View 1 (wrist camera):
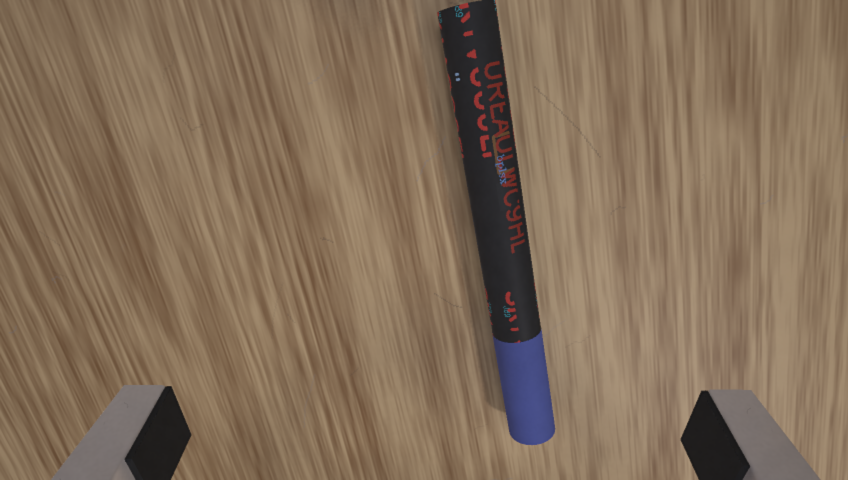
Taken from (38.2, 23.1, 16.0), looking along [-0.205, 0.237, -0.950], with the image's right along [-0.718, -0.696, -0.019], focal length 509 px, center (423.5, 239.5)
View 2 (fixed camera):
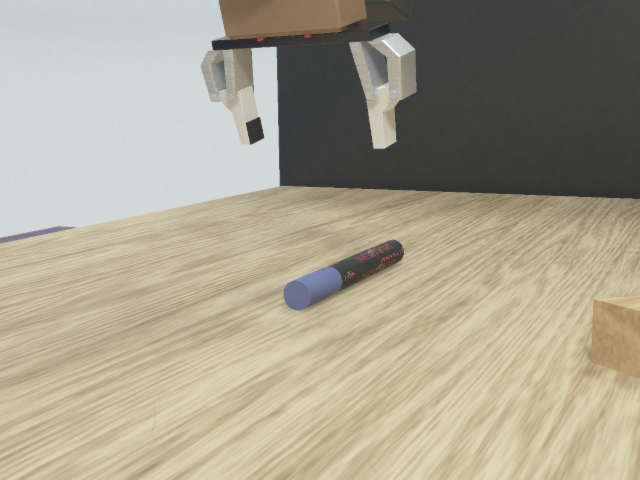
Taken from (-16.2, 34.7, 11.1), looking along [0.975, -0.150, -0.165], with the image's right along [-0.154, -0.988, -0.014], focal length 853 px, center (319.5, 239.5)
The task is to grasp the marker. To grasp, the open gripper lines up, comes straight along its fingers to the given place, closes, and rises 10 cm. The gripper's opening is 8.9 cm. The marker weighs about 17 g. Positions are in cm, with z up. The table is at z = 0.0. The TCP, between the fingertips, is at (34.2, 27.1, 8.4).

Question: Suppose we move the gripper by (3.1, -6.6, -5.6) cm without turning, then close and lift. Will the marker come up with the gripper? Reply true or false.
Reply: false

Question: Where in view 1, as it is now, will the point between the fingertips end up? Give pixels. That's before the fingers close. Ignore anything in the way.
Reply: (537, 18)

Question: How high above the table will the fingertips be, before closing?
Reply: 2.8 cm
